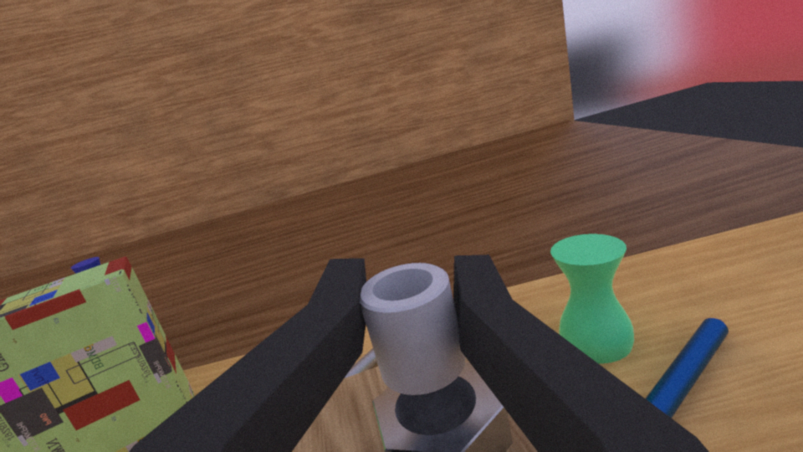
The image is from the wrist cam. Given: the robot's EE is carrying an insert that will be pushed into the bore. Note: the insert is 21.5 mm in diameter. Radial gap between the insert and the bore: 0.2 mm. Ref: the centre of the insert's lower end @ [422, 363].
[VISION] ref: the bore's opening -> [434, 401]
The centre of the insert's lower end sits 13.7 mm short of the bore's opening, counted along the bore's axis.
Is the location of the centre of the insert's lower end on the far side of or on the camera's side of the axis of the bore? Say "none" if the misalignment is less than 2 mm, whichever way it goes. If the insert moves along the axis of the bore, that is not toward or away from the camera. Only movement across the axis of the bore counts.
none
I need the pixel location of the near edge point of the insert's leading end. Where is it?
[430, 392]
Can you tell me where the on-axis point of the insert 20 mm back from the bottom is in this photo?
[405, 294]
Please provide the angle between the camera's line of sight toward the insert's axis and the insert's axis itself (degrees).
52°
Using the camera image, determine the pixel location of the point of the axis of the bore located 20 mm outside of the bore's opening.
[418, 338]
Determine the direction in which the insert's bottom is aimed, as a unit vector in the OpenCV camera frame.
[0.22, 0.91, 0.35]
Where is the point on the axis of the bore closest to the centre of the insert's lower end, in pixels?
[423, 359]
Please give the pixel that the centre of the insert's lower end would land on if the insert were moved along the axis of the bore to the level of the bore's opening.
[434, 406]
